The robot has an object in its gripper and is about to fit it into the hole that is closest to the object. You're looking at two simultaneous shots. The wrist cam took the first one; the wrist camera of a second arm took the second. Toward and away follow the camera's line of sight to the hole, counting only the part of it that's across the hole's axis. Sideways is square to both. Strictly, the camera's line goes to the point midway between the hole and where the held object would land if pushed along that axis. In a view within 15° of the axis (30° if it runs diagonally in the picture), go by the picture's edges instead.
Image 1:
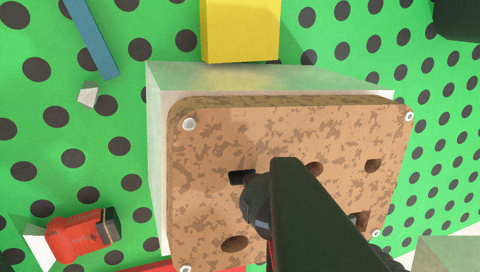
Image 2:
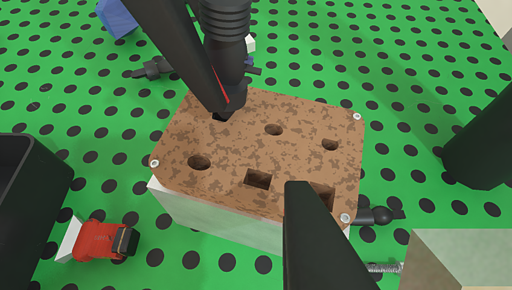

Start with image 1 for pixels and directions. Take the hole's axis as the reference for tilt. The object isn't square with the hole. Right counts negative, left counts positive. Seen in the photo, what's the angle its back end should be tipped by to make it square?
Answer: 5°

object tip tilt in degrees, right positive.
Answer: -5

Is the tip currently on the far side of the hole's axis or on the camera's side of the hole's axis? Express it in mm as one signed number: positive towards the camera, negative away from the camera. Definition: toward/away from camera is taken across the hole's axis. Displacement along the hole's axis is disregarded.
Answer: -2.0

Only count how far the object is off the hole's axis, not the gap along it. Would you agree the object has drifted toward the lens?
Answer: No

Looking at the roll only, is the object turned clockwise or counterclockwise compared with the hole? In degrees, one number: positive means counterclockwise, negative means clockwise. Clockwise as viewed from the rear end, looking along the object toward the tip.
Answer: 3

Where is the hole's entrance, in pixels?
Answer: x=241, y=177

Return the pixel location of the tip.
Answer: x=249, y=177

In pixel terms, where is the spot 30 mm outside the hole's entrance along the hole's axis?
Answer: x=273, y=221

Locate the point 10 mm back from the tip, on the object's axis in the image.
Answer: x=260, y=188

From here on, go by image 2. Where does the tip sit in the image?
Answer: x=225, y=117

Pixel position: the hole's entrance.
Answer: x=220, y=116

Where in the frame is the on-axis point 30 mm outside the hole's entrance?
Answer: x=215, y=80

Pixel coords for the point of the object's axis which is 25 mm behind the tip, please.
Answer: x=225, y=87

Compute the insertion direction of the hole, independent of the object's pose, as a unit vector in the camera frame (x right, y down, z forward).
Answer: [-0.01, 0.54, 0.84]

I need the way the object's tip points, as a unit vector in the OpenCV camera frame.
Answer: [-0.09, 0.57, 0.82]

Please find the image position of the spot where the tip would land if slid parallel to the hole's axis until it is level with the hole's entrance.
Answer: x=225, y=117

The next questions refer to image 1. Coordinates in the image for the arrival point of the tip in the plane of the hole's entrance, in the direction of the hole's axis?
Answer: x=248, y=176
